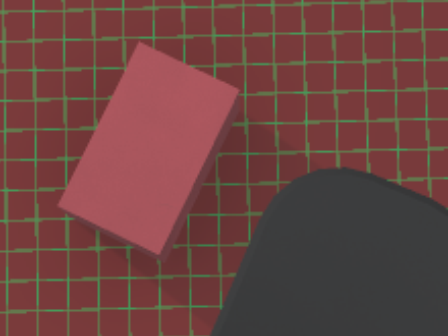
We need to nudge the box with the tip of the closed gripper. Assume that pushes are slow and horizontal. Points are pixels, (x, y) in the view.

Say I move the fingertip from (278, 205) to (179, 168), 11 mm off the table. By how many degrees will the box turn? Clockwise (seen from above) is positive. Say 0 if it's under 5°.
0
